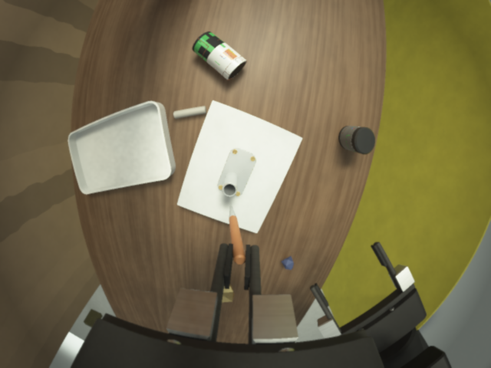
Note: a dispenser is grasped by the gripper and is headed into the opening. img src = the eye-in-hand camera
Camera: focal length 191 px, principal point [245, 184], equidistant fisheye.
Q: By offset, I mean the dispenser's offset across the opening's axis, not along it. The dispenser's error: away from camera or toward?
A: Away from the camera.
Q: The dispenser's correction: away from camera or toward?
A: Toward the camera.
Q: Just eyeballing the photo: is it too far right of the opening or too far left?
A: It's too far right.
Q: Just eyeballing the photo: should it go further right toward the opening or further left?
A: It should go further left.
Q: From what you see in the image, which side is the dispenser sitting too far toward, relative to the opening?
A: The right
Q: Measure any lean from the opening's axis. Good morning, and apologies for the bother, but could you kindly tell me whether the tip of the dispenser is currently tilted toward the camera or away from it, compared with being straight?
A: Away
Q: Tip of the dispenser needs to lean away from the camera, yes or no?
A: No
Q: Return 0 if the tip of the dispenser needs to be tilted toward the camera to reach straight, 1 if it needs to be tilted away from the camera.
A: 0
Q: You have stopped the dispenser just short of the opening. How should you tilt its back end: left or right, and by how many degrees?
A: Left, 5°
